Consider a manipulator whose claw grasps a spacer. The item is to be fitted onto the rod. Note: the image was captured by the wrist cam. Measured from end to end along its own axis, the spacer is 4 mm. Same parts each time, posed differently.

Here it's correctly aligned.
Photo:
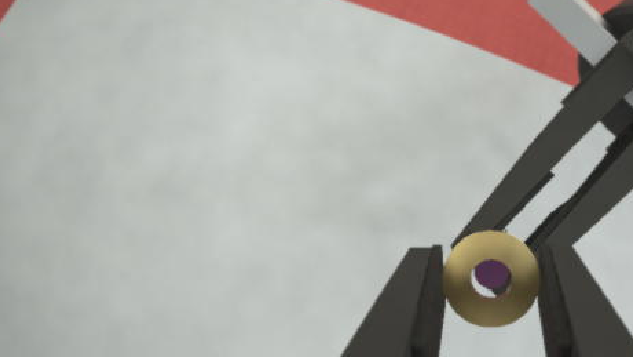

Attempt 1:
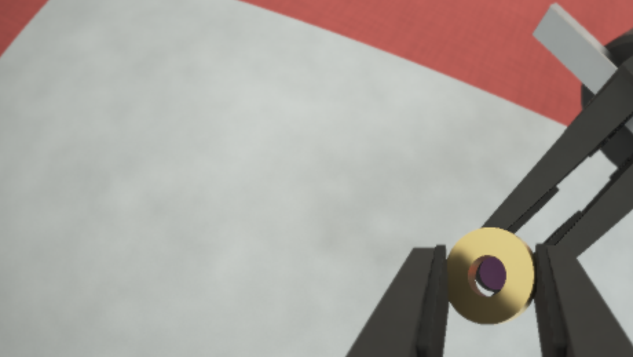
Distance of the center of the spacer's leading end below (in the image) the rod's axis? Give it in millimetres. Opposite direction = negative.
1
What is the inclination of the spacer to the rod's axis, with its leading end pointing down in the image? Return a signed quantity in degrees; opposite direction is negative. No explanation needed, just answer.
5
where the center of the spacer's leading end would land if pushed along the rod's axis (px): [493, 276]

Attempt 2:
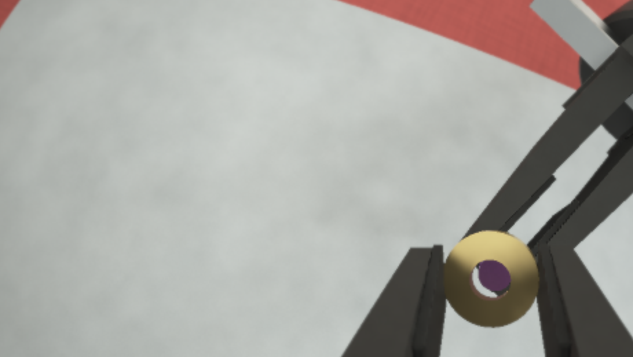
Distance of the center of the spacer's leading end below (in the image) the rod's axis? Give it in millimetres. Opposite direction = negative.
-1
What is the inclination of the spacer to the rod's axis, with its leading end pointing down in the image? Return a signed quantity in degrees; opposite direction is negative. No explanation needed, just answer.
-1
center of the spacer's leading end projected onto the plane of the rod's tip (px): [492, 270]

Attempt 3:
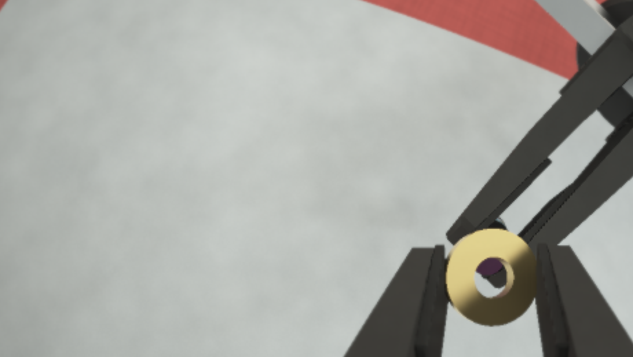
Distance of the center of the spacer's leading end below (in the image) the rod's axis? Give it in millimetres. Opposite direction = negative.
4
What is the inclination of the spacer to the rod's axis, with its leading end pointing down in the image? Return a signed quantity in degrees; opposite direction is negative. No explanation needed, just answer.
7
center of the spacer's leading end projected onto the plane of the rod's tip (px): [488, 273]

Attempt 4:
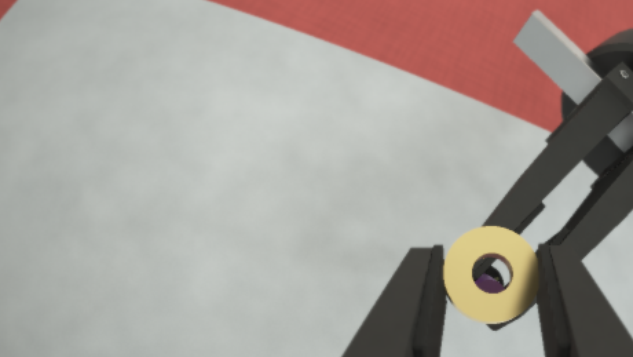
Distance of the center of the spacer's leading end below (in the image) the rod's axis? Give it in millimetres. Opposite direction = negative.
-6
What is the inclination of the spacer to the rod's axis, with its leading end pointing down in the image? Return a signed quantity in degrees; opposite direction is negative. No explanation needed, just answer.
14
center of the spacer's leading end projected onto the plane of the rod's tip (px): [488, 275]

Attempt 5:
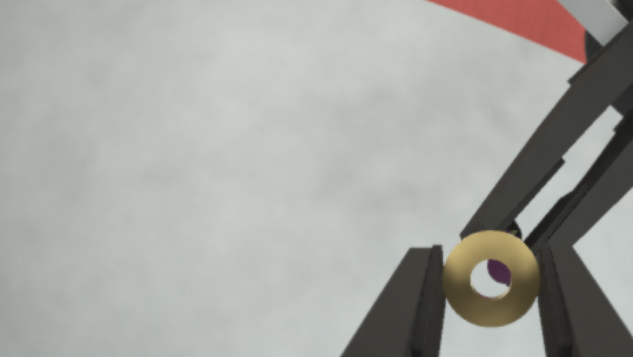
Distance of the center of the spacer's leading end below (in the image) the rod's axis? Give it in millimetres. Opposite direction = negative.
1
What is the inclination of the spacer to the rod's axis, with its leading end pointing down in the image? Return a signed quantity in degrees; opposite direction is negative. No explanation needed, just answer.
4
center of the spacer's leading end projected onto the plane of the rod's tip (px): [490, 270]

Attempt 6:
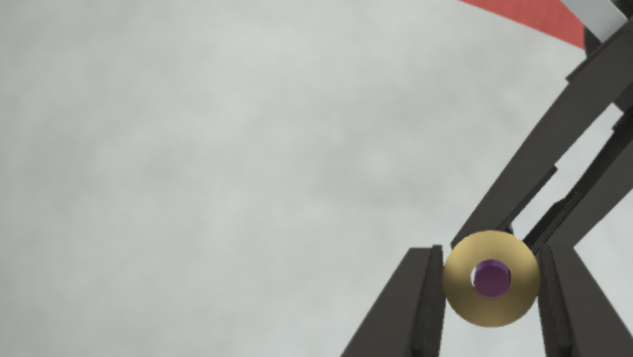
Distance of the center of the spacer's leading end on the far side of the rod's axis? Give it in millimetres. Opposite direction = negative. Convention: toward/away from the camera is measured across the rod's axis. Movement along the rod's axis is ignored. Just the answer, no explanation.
-3
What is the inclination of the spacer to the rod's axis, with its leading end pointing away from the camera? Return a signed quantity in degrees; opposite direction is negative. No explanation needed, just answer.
7
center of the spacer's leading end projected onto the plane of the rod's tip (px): [491, 270]

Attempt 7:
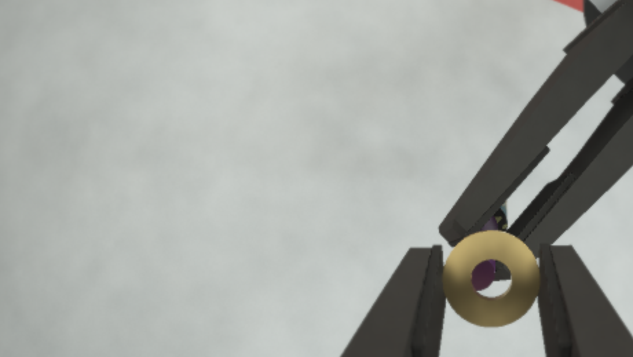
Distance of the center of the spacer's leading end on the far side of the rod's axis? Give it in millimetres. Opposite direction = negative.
-1
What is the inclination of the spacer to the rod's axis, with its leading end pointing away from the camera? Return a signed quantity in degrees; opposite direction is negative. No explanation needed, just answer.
12
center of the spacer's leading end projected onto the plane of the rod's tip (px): [491, 273]
